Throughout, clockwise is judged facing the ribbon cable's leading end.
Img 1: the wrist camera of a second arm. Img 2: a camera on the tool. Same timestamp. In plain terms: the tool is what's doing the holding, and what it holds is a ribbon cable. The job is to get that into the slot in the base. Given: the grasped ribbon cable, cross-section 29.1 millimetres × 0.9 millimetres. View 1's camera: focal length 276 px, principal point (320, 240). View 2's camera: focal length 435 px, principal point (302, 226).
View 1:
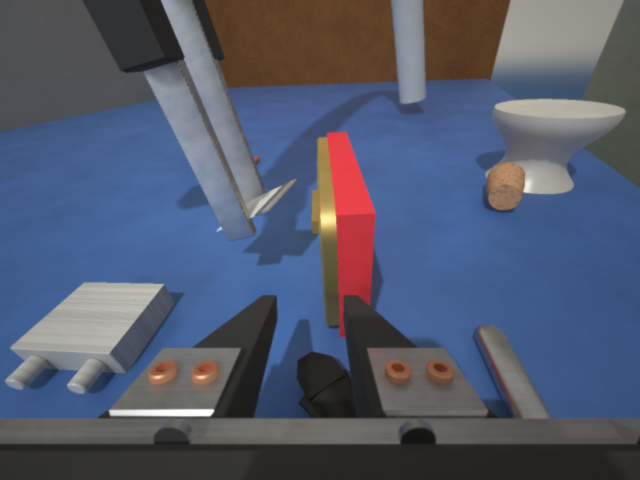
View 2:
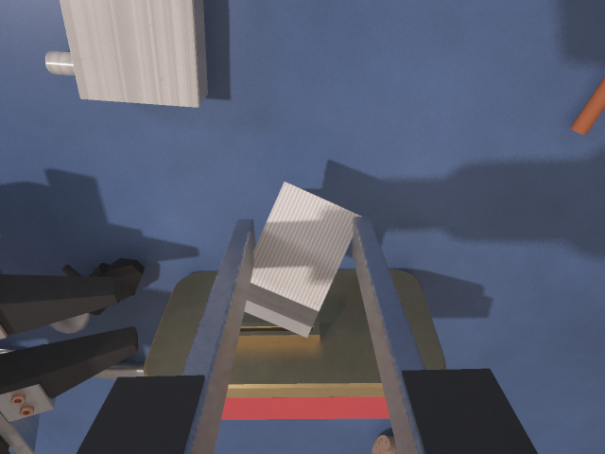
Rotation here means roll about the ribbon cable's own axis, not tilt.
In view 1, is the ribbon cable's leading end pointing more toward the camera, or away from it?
toward
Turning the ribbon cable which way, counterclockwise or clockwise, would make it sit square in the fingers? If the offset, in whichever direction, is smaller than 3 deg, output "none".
counterclockwise
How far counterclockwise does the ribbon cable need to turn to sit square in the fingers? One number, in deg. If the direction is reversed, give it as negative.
4.8
